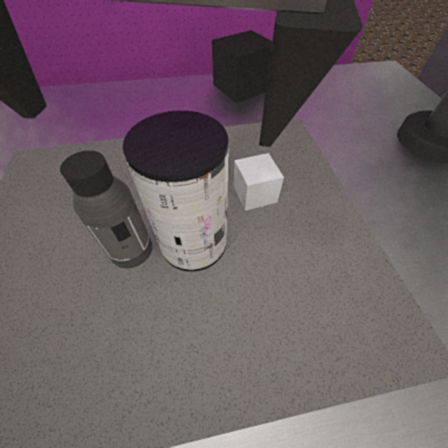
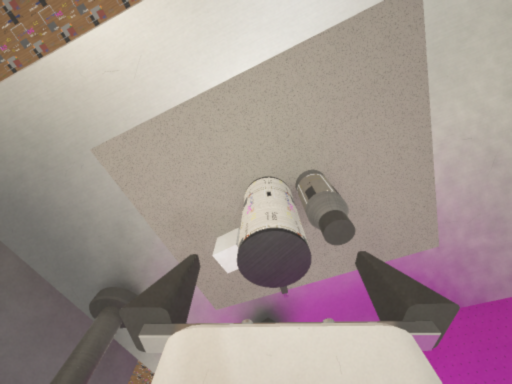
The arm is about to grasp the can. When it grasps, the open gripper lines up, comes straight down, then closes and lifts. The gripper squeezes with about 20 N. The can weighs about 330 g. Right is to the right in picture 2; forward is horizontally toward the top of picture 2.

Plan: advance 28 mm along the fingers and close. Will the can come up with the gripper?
No.
